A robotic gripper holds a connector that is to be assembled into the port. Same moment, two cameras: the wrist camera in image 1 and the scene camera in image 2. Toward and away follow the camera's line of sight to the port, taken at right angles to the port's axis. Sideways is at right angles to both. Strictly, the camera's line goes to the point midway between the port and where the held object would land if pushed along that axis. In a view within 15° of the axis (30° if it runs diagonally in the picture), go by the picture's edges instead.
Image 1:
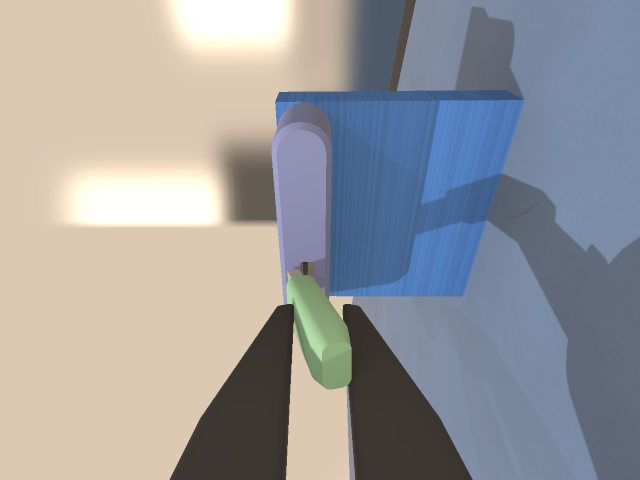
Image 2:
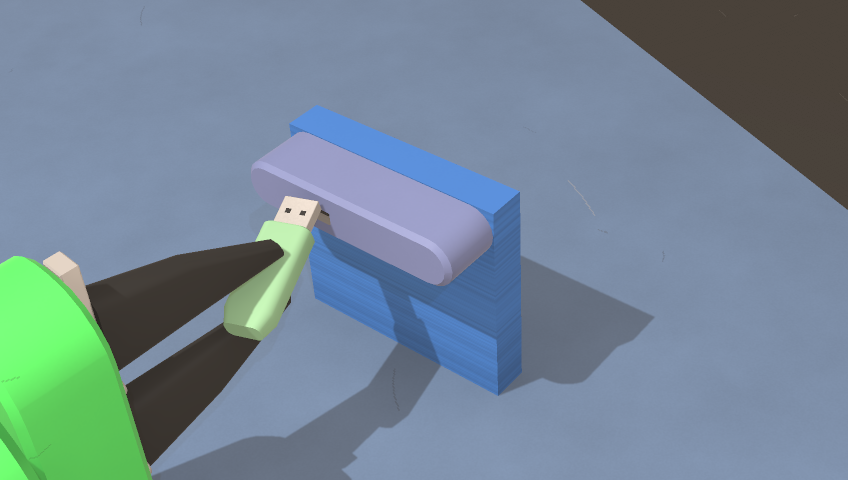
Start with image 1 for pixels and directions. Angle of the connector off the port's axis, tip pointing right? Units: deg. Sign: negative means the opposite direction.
-14
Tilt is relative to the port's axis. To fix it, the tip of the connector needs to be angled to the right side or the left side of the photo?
It needs to be angled to the right side.
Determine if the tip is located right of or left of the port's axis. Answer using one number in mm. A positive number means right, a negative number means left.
-4.7
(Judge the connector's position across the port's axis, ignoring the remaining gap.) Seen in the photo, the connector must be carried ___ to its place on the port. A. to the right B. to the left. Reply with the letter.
A
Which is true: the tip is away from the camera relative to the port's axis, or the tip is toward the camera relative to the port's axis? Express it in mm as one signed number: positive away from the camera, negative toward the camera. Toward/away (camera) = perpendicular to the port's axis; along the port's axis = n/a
2.9
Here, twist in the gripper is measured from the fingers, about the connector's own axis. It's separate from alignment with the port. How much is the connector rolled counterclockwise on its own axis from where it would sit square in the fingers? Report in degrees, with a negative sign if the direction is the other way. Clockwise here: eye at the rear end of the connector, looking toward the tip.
2
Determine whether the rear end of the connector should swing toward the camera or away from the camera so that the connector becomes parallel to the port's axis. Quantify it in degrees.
Away, 20°
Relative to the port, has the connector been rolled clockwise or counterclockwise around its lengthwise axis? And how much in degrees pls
Clockwise, 1°
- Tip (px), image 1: (294, 284)
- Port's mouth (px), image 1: (307, 275)
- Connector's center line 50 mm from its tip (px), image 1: (336, 365)
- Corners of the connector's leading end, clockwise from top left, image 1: (287, 270), (299, 268), (300, 299), (288, 300)
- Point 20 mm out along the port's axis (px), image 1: (305, 315)
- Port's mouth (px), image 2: (315, 212)
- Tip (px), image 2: (303, 202)
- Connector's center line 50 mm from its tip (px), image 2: (243, 330)
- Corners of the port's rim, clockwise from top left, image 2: (301, 200), (329, 213), (330, 225), (302, 212)
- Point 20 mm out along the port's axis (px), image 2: (273, 244)
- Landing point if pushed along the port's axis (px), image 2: (308, 198)
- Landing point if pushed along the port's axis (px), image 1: (294, 280)
